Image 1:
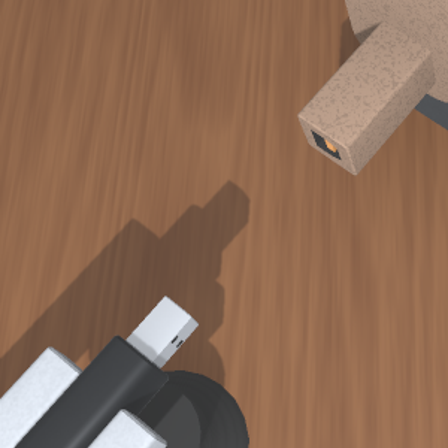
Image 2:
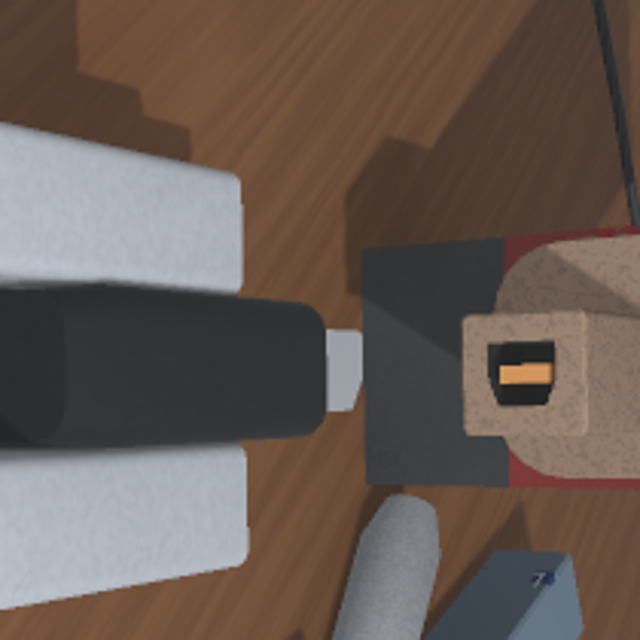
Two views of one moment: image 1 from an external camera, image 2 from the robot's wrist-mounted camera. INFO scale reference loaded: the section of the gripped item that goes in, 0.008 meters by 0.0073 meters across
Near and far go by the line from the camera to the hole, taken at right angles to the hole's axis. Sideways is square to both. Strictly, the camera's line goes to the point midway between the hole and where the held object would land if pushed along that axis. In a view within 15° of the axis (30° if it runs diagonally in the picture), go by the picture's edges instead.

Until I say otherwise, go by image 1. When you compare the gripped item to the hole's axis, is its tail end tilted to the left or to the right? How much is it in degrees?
0.0 degrees
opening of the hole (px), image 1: (326, 146)
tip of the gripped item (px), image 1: (183, 310)
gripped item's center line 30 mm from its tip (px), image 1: (81, 426)
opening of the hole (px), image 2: (521, 373)
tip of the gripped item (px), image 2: (326, 372)
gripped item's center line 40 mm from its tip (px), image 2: (53, 367)
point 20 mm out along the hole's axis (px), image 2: (452, 372)
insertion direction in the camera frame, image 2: [0.59, 0.00, 0.81]
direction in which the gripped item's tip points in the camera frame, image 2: [0.59, 0.00, 0.81]
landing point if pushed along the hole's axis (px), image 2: (520, 375)
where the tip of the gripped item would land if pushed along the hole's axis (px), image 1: (327, 146)
